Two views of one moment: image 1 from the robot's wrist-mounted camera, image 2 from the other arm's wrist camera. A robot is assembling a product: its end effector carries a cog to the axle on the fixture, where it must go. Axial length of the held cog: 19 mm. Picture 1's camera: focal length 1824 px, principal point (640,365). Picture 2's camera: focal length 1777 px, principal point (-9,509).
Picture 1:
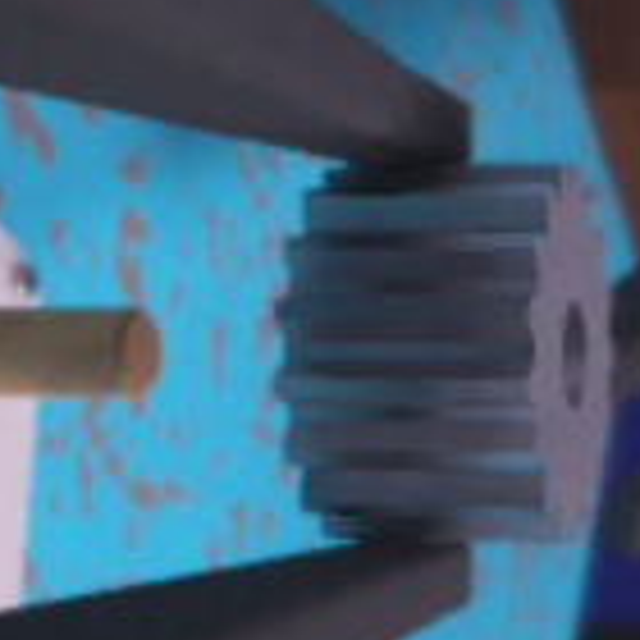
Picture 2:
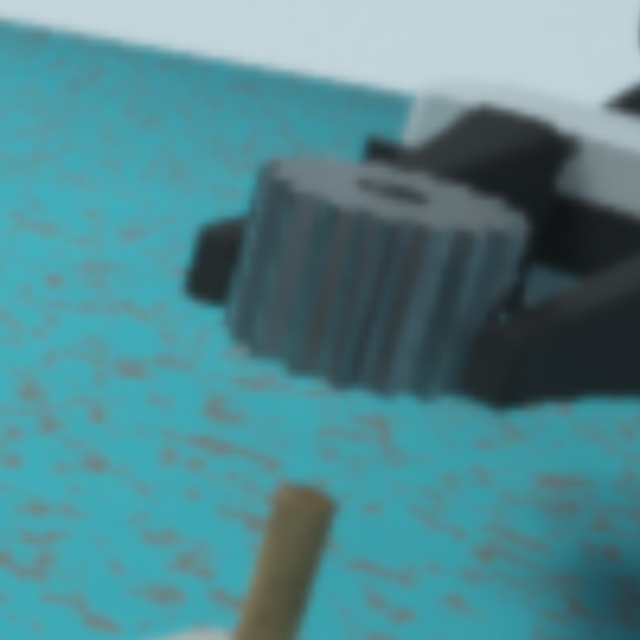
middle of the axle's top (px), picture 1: (144,351)
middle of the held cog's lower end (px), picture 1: (343,353)
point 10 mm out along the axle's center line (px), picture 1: (256,351)
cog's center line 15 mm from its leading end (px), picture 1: (525,353)
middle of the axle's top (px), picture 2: (308,493)
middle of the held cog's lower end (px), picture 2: (349,352)
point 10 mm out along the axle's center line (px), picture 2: (332,414)
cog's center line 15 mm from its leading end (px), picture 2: (384,226)
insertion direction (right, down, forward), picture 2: [-0.21, 0.91, 0.36]
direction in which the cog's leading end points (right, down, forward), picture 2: [-0.18, 0.90, 0.40]
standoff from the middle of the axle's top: 17.5 mm
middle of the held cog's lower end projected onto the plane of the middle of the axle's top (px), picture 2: (307,492)
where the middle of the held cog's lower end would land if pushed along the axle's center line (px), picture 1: (144,353)
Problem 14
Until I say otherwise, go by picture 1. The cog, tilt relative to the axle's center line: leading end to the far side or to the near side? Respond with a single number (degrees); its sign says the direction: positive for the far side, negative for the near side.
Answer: -3.1
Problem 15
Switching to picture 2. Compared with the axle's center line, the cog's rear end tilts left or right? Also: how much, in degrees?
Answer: left, 1.2°
